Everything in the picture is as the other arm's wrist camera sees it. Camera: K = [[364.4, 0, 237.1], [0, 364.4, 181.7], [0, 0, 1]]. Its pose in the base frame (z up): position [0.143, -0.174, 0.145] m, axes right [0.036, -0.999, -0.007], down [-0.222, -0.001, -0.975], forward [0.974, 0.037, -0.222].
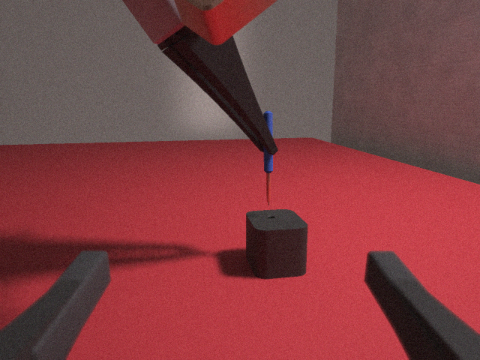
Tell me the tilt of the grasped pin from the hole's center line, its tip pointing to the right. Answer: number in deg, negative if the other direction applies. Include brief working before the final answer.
Tip at (268, 205)
50 mm back along its center line: (268, 148)
If it were straight, that would be at (269, 149)
The difference has a component of 1.2 px to the left
At about 1.16 px/mm, that's 1.2 / 1.16 = 1.0 mm
Its rear end leans asin(1.0 / 50) = 1° that way, so its tip points to the right
So: 1
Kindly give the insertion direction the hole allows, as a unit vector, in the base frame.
[0.00, 0.00, -1.00]
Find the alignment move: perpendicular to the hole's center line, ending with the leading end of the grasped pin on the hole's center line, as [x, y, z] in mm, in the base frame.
[1.1, -2.3, 0.0]
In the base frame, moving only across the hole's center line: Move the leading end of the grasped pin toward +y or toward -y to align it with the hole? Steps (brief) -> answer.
Move to the right ≈ 2.2 mm, along [-0.05, -1.00, 0.00]
Move further from the camera ≈ 1.2 mm, along [1.00, -0.05, 0.00]
y: 2.2 × -1.0 + 1.2 × -0.05 = -2.3 mm
So: -y
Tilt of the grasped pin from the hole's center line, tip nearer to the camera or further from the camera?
nearer
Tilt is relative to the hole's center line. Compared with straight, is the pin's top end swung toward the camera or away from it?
The top end is swung away from the camera.
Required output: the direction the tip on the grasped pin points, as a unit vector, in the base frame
[-0.15, -0.01, -0.99]
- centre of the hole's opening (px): (271, 217)
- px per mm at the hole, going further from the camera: 0.4
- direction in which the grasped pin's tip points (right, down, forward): [0.01, 1.00, 0.07]
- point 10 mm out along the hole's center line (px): (271, 206)
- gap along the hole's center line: 11.1 mm
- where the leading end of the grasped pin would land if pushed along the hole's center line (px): (268, 217)
